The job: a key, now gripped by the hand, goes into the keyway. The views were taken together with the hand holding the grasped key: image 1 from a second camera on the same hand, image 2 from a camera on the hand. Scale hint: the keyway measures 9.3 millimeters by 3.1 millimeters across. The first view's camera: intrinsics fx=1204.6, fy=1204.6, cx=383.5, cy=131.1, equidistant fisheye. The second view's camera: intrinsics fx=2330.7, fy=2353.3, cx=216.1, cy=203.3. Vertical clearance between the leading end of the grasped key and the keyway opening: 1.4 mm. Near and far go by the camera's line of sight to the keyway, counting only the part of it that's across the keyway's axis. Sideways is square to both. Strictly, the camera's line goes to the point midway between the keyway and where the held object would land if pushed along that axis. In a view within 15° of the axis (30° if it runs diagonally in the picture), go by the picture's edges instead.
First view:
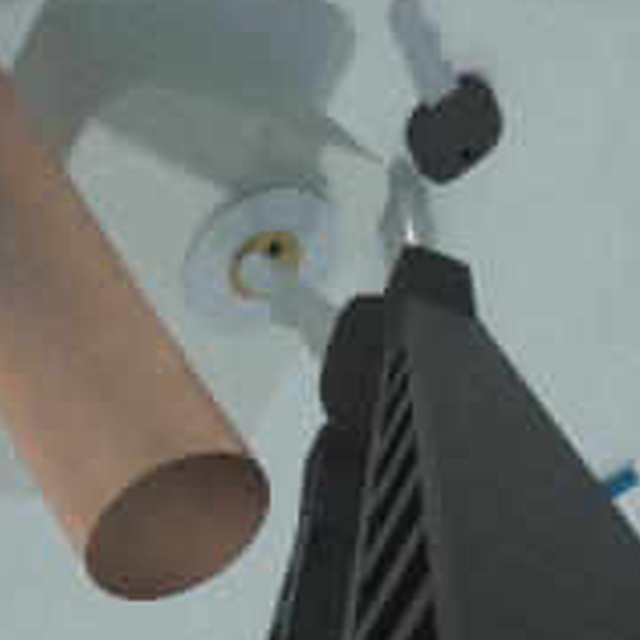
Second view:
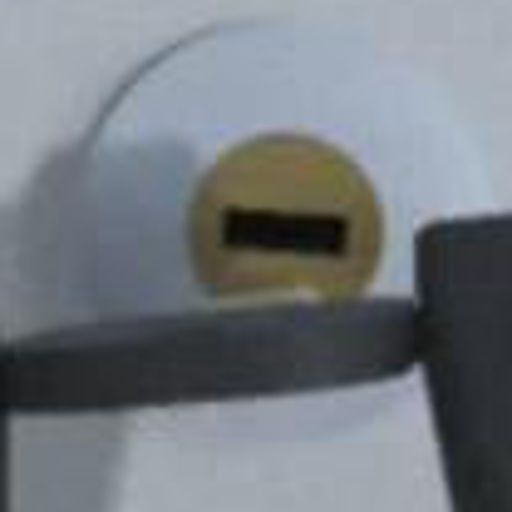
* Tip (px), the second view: (288, 305)
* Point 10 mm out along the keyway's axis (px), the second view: (287, 237)
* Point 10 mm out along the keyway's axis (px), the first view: (293, 296)
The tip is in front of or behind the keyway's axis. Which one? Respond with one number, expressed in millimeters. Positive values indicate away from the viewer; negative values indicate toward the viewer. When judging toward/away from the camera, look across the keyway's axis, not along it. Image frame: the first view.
-4.3
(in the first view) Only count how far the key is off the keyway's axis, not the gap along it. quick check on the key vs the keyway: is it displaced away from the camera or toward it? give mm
toward the camera, 4.3 mm
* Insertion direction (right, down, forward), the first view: [-0.54, -0.45, 0.71]
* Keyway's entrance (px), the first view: (265, 264)
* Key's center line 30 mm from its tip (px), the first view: (344, 348)
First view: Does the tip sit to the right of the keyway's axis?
No
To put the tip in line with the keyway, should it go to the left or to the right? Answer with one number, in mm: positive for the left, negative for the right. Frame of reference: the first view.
-2.9
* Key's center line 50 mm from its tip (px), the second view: (182, 370)
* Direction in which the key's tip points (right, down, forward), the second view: [0.14, -0.02, 0.99]
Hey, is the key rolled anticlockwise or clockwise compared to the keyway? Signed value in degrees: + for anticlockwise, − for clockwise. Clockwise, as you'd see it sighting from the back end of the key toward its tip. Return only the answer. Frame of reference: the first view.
10
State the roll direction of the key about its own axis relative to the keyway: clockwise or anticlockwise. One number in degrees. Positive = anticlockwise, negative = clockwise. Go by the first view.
10
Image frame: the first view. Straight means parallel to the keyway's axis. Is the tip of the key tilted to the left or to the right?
The tip is tilted to the left.
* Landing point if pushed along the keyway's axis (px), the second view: (288, 303)
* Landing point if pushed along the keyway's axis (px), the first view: (241, 262)
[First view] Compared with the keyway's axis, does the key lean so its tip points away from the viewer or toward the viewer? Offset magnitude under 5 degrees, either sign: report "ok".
ok
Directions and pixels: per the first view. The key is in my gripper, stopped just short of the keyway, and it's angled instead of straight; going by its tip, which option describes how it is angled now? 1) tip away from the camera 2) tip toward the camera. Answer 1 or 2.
1
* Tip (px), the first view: (245, 266)
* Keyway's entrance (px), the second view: (284, 232)
